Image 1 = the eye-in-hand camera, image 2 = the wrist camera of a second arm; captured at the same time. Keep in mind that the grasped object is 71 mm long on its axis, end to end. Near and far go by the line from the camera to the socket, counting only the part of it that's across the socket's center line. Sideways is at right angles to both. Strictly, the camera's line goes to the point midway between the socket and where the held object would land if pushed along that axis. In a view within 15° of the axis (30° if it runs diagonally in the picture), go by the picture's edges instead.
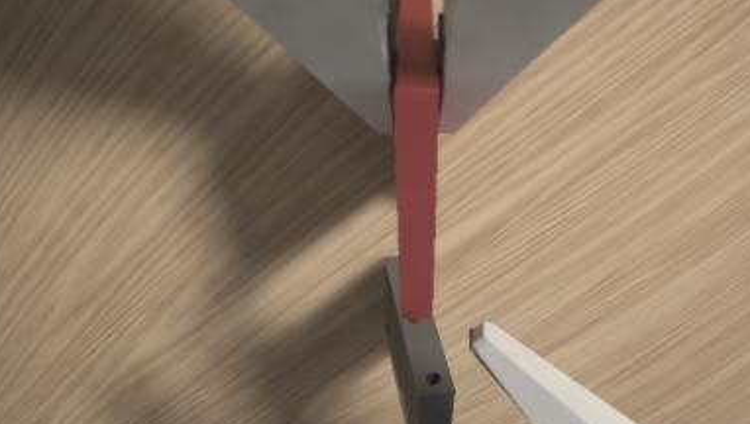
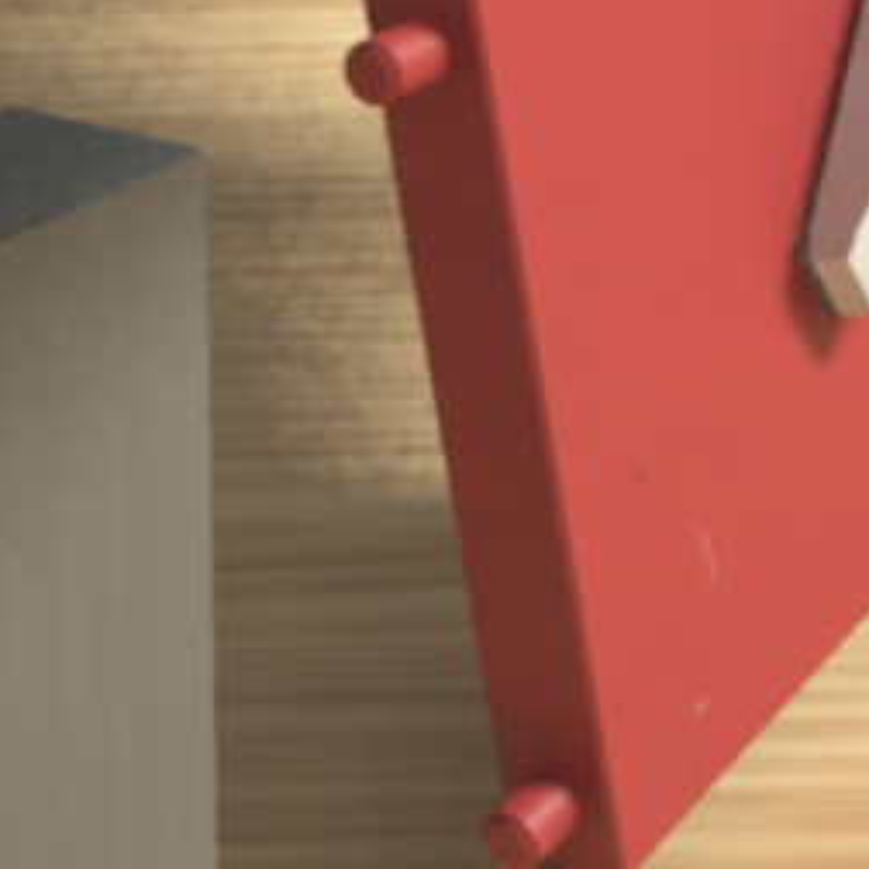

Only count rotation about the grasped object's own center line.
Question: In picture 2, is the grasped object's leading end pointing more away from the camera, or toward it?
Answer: toward
